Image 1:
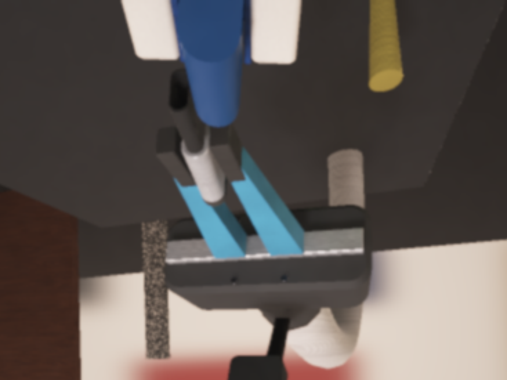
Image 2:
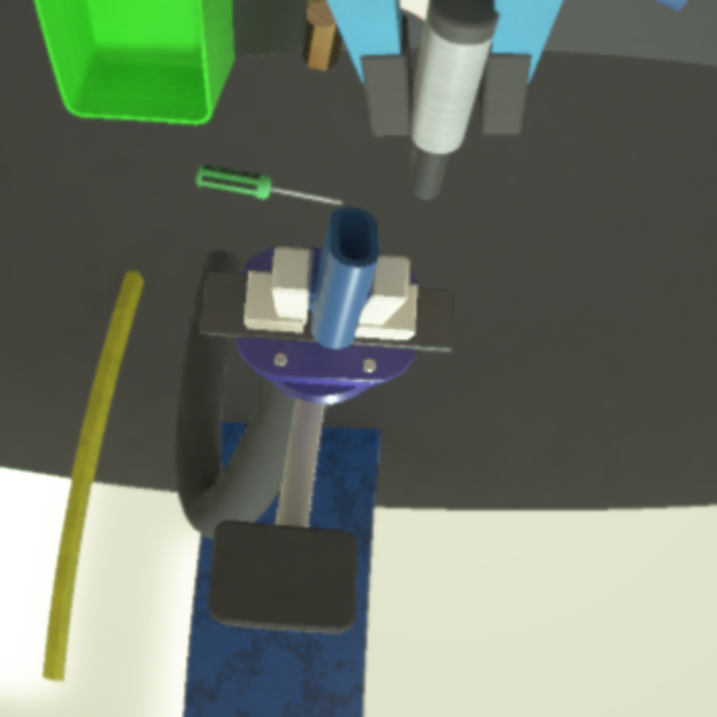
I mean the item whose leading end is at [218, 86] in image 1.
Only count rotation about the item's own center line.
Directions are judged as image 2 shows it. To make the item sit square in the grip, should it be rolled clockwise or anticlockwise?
Clockwise

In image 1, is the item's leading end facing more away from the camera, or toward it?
Away
